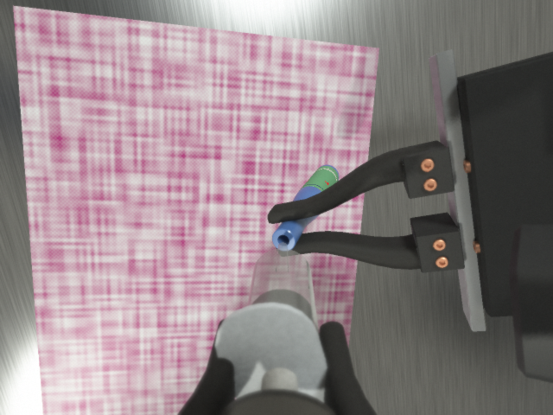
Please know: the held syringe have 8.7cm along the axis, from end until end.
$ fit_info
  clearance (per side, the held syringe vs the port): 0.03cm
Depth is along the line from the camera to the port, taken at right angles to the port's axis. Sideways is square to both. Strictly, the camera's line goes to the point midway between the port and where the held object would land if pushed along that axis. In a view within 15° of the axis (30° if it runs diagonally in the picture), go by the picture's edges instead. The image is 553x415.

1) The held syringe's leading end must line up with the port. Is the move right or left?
Left
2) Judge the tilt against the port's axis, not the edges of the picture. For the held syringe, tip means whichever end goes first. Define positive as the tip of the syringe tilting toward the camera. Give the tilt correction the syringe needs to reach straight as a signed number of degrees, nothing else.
8
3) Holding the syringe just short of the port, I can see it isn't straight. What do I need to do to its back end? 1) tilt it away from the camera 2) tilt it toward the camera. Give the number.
1
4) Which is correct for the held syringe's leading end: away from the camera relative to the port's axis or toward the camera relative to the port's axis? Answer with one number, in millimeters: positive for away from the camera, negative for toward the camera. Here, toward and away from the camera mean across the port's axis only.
0.2
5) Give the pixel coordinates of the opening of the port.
(283, 240)
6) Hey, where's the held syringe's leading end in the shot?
(282, 246)
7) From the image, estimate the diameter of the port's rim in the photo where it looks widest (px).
12
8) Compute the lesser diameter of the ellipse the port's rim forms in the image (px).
11
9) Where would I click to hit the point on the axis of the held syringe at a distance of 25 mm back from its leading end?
(282, 277)
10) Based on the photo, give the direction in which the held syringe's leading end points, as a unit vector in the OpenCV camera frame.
[0.03, -0.35, 0.94]
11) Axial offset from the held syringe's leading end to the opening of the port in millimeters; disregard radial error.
4.3 mm
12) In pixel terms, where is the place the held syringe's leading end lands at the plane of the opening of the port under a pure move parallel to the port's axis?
(285, 242)
